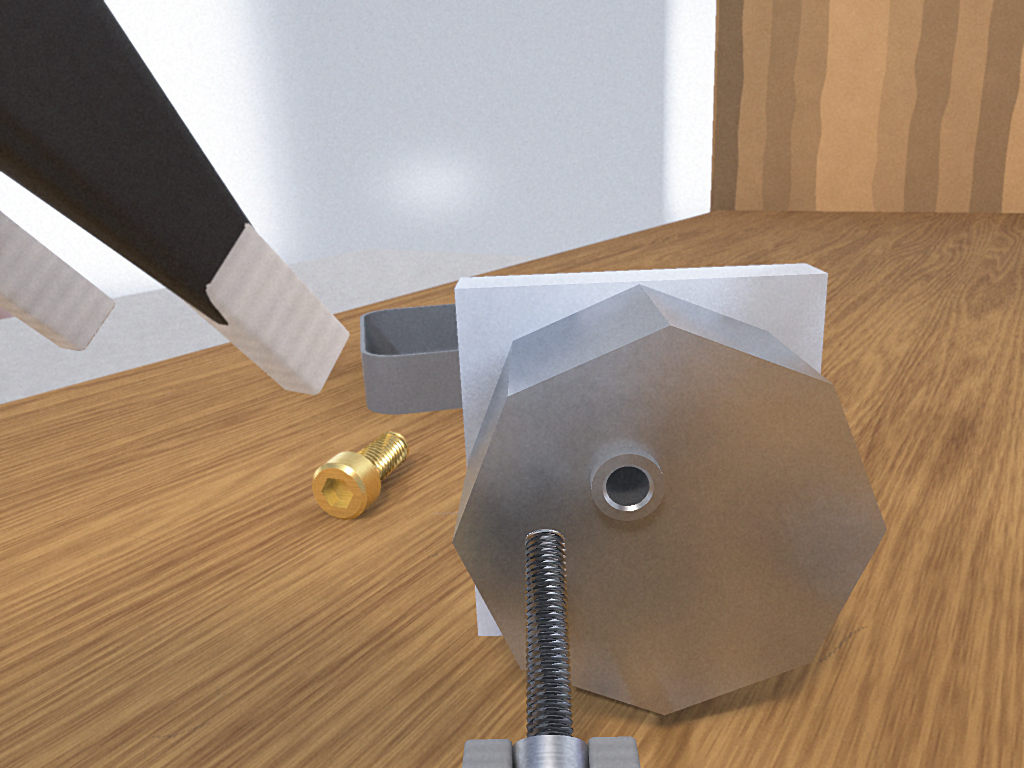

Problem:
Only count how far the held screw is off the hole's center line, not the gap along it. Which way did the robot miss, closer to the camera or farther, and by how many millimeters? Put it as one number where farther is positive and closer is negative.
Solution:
+2.4 mm
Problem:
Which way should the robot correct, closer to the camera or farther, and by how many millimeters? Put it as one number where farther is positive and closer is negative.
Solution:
-2.4 mm
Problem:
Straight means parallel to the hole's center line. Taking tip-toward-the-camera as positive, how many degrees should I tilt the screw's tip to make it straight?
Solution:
-30.1 degrees
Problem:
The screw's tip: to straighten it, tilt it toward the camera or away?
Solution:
Away, by 30.1°.
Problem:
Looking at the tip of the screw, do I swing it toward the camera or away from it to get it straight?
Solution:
Away
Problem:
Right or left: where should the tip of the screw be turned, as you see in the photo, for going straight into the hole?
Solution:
left
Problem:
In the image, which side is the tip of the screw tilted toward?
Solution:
Right
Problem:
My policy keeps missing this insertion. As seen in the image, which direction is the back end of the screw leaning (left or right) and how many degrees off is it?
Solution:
Left, 3.8 degrees
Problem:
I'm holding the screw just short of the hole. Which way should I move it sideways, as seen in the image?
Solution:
Right.
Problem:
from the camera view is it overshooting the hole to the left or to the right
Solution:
to the left
